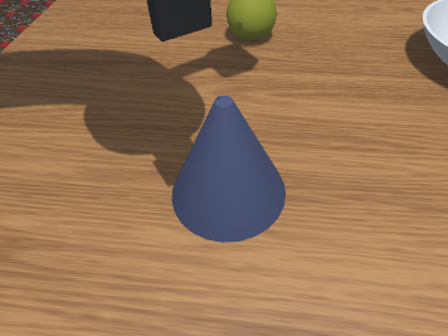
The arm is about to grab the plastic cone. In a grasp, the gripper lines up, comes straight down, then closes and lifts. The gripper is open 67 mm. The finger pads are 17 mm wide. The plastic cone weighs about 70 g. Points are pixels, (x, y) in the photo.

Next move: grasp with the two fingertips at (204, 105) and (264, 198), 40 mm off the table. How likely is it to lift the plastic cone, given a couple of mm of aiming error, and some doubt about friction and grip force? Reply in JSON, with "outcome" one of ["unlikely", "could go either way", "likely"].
{"outcome": "likely"}
